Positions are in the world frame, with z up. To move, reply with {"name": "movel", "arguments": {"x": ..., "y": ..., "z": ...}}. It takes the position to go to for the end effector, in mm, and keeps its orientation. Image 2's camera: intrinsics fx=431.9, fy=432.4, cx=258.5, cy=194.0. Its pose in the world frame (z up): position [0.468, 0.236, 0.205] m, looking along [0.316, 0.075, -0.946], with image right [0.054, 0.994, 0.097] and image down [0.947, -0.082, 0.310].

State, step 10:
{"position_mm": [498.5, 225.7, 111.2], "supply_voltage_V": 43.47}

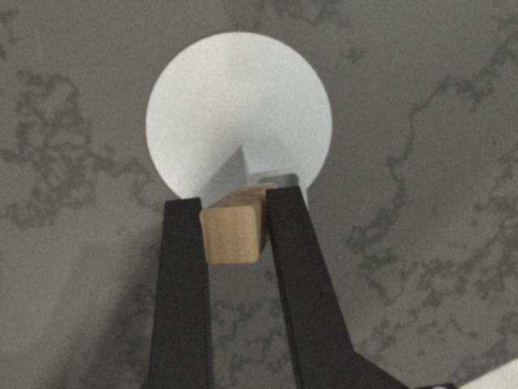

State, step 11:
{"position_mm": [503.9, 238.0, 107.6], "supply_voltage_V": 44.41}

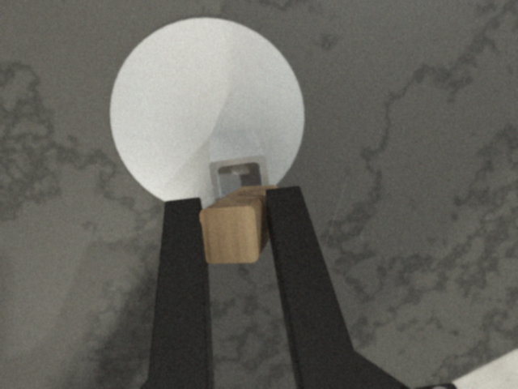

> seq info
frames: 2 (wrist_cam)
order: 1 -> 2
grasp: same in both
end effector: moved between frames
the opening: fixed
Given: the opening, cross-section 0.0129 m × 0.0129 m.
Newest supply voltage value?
44.41 V

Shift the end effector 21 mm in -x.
{"name": "movel", "arguments": {"x": 482.9, "y": 238.0, "z": 107.6}}
